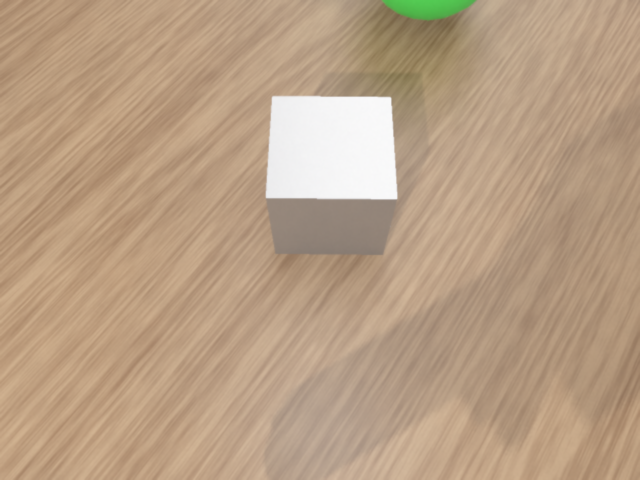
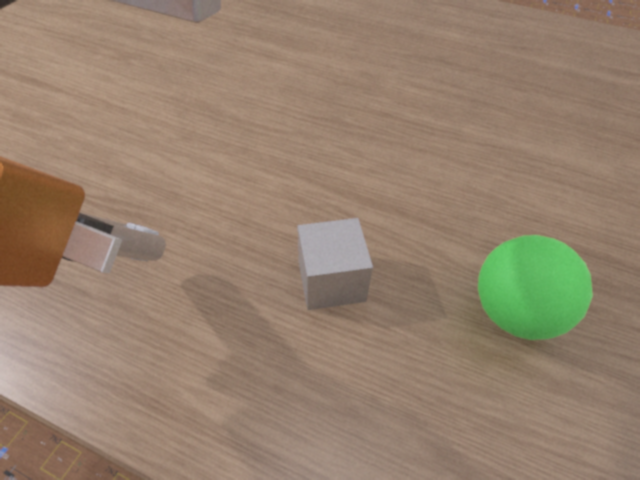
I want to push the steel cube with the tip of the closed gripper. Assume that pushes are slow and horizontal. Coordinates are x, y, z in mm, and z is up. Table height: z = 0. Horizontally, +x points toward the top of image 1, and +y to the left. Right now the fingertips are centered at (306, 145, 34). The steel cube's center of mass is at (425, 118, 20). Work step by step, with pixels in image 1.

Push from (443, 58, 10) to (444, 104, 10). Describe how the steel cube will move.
Center of mass: (330, 179)
Path: (481, 154) to (365, 153)
Looking along the push, its line passes 19 mm right of the center of mass.
Pushing on the right turns it counterclockwise.
Answer: It slides, and turns counterclockwise by about 20° (seen from above).
